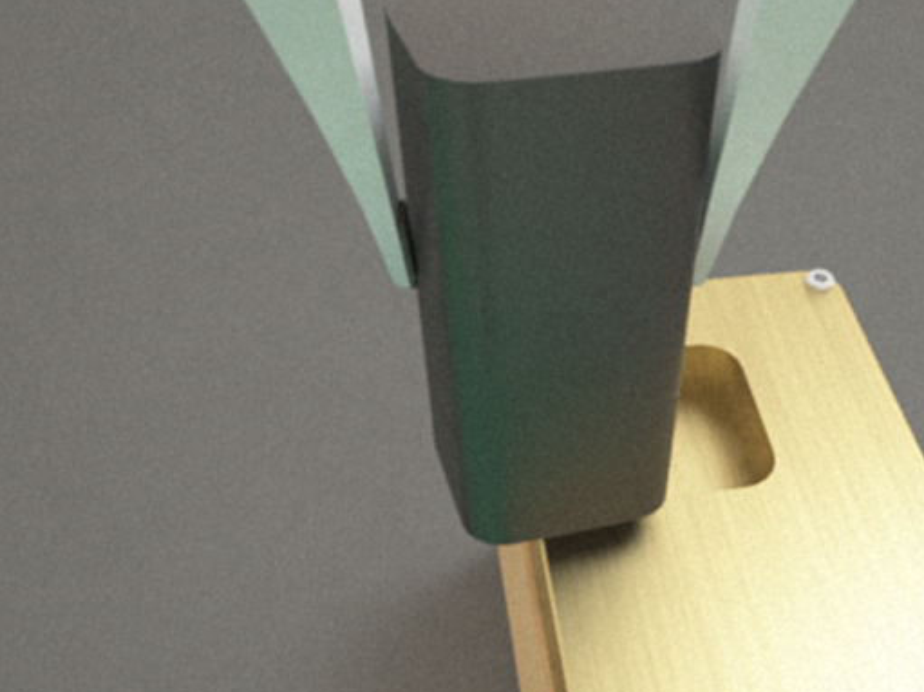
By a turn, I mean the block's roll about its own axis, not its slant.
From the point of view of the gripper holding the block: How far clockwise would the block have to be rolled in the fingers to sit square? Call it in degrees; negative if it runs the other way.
17
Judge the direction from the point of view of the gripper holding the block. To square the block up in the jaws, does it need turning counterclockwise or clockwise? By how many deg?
17° clockwise
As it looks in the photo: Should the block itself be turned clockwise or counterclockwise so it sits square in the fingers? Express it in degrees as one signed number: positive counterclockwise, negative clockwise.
-17
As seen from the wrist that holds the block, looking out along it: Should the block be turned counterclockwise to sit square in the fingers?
No
